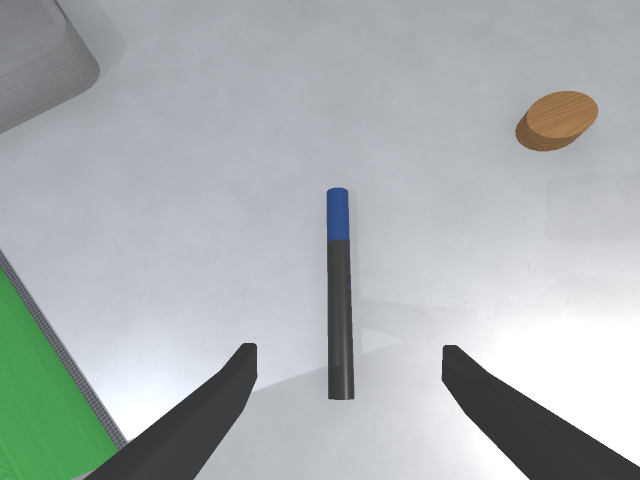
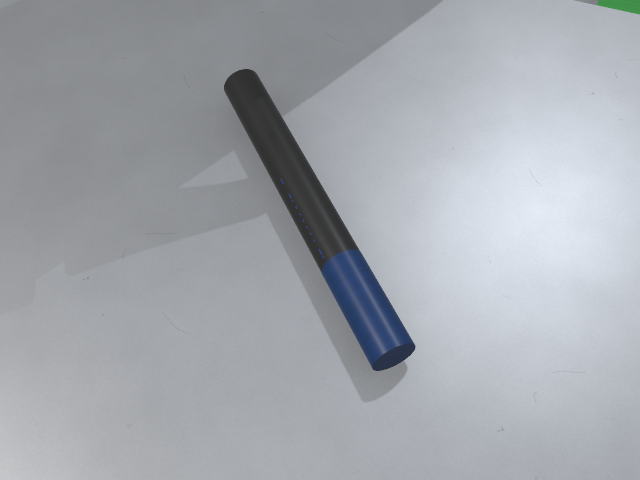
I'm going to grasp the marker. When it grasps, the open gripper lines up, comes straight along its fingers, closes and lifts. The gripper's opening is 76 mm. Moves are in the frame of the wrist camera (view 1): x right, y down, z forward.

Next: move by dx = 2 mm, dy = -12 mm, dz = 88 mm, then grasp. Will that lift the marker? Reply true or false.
true

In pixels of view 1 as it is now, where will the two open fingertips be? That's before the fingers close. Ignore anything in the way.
(284, 297) and (399, 298)

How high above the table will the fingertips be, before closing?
10 mm

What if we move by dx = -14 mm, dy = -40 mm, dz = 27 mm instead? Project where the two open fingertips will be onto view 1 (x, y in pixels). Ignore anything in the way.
(238, 260) and (394, 261)

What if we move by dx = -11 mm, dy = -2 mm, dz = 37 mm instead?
(248, 333) and (395, 334)

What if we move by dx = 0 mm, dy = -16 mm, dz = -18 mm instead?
(248, 334) and (459, 336)
